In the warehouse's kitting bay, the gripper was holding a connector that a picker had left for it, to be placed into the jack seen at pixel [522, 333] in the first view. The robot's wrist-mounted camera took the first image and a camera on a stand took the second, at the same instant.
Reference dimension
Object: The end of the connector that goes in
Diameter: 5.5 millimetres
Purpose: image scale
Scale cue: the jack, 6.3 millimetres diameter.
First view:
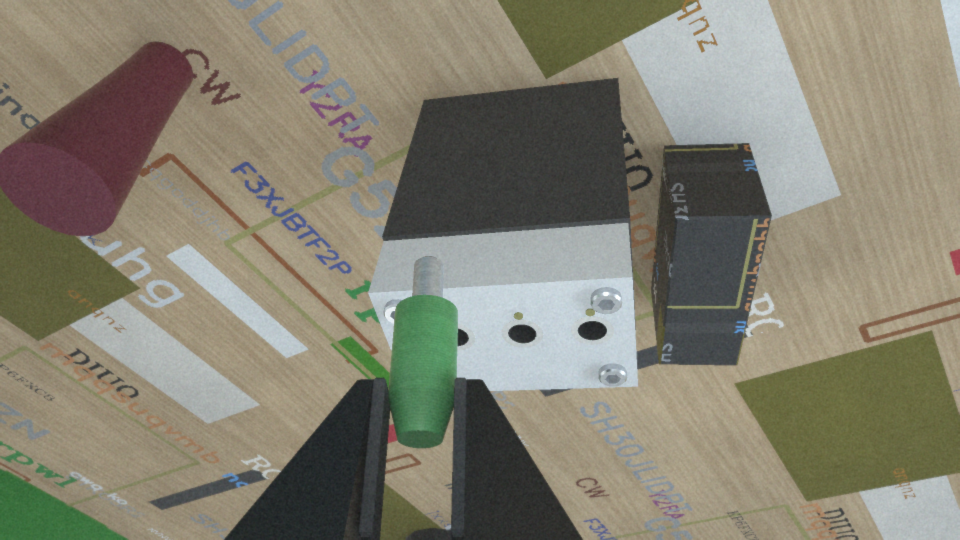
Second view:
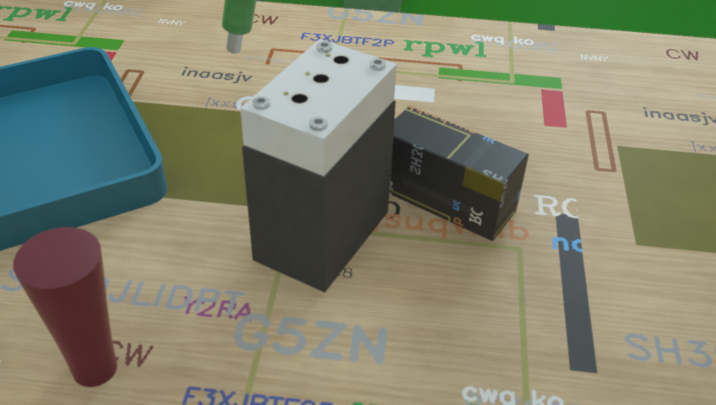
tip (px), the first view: (429, 262)
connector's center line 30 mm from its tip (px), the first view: (421, 412)
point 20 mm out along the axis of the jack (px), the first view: (516, 409)
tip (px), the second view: (233, 50)
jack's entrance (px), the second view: (321, 78)
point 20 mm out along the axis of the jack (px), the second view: (320, 32)
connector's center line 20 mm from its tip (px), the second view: (239, 4)
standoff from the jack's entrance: 8.9 mm
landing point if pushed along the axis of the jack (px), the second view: (235, 70)
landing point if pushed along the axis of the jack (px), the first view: (436, 230)
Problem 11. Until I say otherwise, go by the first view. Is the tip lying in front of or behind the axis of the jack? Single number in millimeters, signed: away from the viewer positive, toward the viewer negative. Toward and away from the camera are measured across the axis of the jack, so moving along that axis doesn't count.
-26.2
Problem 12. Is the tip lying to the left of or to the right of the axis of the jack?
left
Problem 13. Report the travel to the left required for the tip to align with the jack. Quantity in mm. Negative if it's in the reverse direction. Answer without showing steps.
-20.4
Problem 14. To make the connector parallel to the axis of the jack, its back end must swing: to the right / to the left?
left
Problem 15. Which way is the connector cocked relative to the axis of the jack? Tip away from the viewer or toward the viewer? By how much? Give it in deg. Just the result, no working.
toward, 10°
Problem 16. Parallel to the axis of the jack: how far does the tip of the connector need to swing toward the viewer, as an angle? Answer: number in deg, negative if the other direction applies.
-10
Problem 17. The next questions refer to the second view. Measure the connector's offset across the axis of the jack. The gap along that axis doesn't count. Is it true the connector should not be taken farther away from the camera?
Yes
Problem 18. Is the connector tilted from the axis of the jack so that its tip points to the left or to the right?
left
